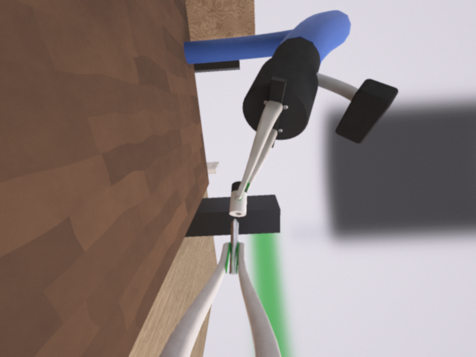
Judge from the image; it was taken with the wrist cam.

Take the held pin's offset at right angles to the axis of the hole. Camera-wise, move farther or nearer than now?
Farther

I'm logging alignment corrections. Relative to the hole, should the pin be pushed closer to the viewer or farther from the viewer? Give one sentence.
It should be pushed farther from the viewer.

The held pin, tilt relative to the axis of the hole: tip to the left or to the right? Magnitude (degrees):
left, 2°

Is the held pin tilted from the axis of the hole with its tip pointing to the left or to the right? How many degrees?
left, 2°

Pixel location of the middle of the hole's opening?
(237, 214)

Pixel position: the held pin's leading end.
(235, 219)

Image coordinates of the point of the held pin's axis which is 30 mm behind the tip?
(233, 258)

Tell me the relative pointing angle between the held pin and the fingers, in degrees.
37°

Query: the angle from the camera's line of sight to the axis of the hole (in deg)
71°

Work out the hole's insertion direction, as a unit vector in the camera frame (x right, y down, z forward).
[0.05, -0.87, 0.48]

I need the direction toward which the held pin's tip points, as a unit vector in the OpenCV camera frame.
[0.00, -0.81, 0.58]

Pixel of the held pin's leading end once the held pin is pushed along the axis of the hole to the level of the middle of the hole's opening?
(235, 210)

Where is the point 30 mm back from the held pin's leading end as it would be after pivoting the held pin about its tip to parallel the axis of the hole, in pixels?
(232, 259)
